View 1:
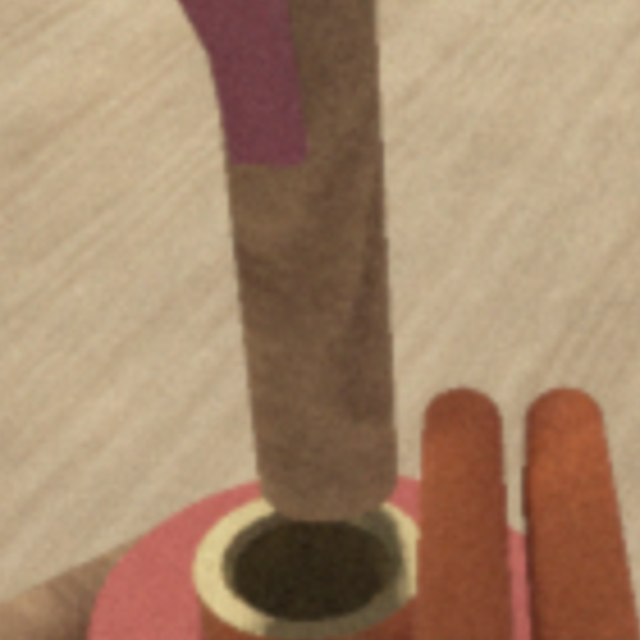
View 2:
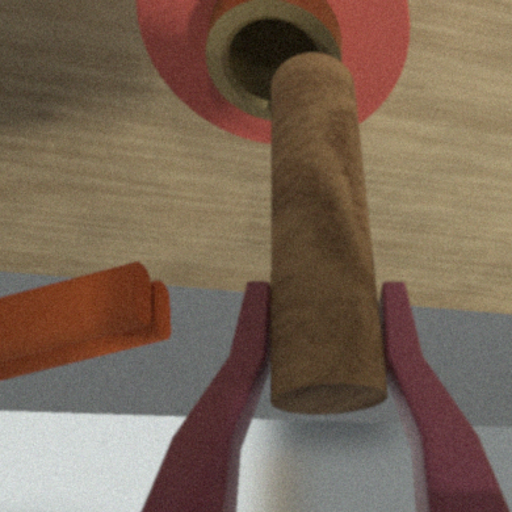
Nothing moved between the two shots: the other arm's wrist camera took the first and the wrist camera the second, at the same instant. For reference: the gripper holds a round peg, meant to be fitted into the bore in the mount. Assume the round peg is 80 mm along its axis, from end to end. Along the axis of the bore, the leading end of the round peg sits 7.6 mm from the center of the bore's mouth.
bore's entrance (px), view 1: (311, 560)
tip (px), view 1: (328, 480)
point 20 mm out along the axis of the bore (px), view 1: (302, 453)
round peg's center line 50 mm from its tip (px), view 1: (305, 172)
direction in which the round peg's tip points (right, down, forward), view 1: [0.02, 0.81, 0.58]
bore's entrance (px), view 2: (275, 68)
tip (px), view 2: (313, 91)
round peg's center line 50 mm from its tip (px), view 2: (322, 259)
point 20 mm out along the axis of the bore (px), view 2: (271, 126)
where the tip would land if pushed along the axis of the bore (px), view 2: (313, 70)
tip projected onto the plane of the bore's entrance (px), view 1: (331, 519)
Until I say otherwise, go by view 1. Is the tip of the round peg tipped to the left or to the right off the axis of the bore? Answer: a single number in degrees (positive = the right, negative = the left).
0
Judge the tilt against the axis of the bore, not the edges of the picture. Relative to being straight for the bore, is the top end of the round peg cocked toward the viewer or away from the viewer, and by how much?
Away from the viewer, 3°
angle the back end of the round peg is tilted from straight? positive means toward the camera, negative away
-3°
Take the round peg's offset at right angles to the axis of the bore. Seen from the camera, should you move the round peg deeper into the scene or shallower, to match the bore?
Shallower
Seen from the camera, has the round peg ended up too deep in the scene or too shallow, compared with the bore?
Too deep
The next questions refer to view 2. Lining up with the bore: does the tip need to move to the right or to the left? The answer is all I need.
left
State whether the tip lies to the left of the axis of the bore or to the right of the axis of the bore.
right
